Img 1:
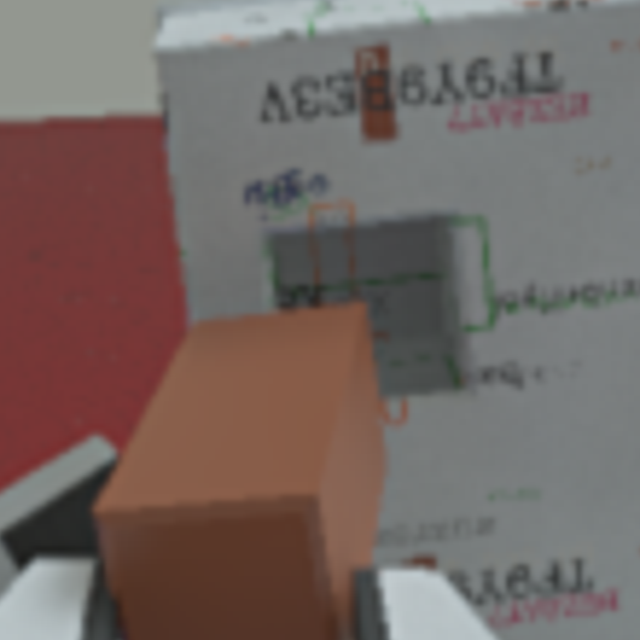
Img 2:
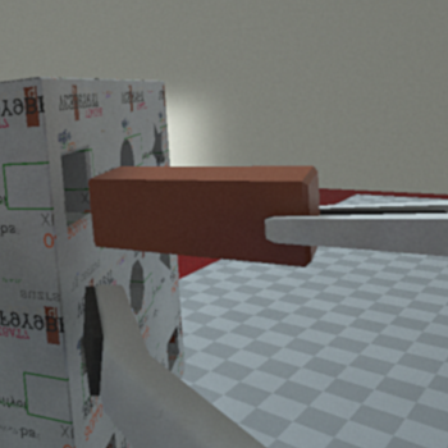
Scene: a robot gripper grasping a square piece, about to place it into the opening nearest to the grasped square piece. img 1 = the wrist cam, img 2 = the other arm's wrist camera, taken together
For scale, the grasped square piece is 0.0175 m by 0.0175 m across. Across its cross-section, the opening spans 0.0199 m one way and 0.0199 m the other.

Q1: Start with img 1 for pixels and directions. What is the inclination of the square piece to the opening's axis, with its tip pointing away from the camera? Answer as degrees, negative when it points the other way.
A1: -0.5
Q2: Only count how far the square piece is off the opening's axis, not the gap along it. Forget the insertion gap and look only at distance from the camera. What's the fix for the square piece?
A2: Move it toward the camera.
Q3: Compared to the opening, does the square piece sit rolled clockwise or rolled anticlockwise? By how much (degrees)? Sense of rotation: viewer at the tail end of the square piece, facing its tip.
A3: Anticlockwise, 2.0°
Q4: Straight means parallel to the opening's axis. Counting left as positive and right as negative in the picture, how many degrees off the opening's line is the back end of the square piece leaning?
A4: 7.9°
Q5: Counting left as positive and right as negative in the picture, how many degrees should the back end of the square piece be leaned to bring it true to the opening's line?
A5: -7.9°
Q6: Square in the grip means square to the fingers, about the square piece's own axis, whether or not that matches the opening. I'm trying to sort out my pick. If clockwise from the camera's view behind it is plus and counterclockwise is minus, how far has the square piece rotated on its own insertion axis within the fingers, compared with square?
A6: -10.3°
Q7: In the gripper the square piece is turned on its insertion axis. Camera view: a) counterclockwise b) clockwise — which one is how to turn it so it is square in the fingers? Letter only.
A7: b
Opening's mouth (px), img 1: x=367, y=316
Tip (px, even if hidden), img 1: x=293, y=389
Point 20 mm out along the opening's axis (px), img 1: x=380, y=376
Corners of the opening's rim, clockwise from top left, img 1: x=264, y=237, x=451, y=216, x=467, y=393, x=285, y=413
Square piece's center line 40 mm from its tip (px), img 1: x=236, y=561
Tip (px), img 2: x=104, y=204
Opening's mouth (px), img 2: x=78, y=186
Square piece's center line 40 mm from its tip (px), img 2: x=270, y=212
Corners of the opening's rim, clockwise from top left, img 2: x=62, y=156, x=87, y=148, x=93, y=212, x=68, y=228
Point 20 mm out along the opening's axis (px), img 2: x=148, y=185
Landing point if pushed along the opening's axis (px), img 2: x=68, y=204
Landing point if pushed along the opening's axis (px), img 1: x=291, y=357
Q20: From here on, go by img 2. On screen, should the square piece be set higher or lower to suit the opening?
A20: higher
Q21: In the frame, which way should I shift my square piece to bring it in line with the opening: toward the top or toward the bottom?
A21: top
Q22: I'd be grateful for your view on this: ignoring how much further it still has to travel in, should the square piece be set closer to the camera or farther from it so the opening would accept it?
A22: farther
